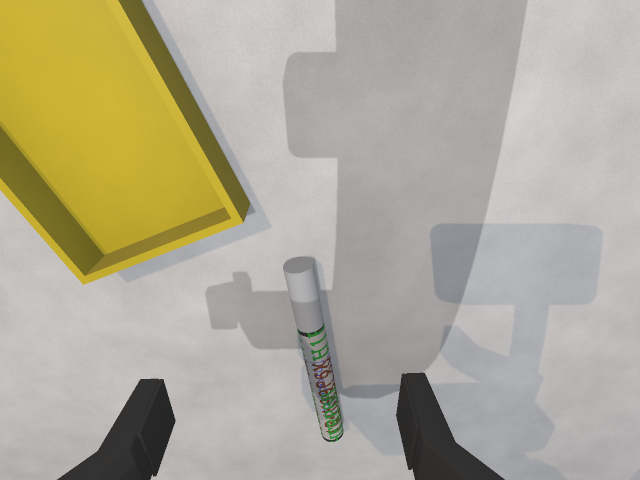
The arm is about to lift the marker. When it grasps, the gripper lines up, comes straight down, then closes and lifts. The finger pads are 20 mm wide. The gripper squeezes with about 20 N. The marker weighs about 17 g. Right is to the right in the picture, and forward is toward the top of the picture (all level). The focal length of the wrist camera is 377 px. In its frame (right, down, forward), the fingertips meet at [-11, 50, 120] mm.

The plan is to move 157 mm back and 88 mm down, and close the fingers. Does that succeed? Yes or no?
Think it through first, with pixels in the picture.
Open fingertips: [251, 442] and [352, 439]
Their height above the table: 5 mm
Way in: clear.
Between the pads: nothing. They close 3 mm to the side of it.
Answer: No
